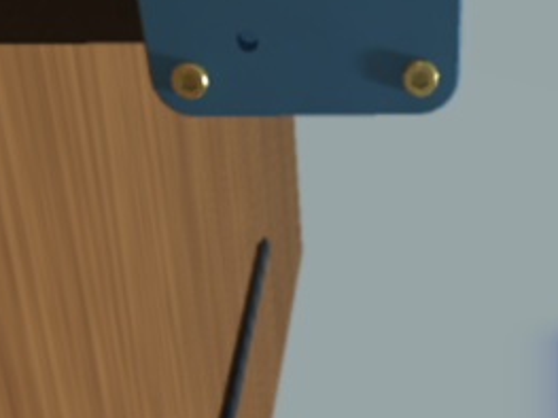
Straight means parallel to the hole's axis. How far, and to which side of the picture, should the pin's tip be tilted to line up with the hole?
2° to the left
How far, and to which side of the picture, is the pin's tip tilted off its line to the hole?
2° to the right
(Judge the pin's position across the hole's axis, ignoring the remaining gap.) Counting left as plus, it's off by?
-8 mm
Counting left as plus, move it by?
8 mm
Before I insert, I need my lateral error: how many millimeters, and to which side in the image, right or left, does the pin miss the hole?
8 mm, right
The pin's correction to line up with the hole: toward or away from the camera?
Toward
